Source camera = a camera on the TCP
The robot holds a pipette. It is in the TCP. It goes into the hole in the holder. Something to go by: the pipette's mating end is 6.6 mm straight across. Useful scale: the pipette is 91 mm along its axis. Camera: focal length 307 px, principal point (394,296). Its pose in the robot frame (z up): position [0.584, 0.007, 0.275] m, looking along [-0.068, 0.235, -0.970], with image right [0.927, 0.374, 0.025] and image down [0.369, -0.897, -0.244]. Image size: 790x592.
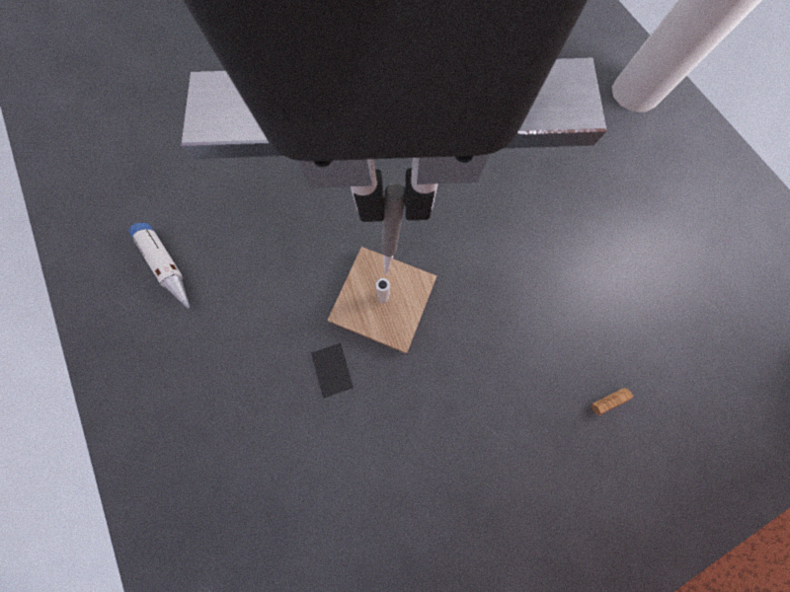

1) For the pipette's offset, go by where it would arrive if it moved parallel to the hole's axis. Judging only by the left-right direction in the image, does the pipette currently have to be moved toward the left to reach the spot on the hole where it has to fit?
Yes
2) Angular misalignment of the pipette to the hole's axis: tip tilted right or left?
Left
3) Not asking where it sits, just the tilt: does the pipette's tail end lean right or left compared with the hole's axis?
Right
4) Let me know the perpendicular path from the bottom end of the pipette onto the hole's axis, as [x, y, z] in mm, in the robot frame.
[-2.5, -0.6, 0.0]
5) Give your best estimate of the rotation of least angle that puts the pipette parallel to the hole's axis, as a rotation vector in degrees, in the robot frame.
[4, -1, 0]
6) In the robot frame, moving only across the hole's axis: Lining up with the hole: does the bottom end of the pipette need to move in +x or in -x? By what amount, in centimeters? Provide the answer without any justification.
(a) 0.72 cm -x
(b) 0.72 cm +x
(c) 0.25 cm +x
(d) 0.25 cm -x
d
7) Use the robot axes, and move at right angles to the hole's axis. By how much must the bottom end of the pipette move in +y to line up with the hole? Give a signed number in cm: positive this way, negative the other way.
-0.06
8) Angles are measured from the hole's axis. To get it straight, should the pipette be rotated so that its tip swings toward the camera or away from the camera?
Away from the camera
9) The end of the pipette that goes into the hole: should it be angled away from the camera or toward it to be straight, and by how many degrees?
Away from the camera, 2.7°
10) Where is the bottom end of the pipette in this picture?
(386,274)
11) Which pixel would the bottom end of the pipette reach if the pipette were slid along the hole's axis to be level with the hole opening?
(386,285)
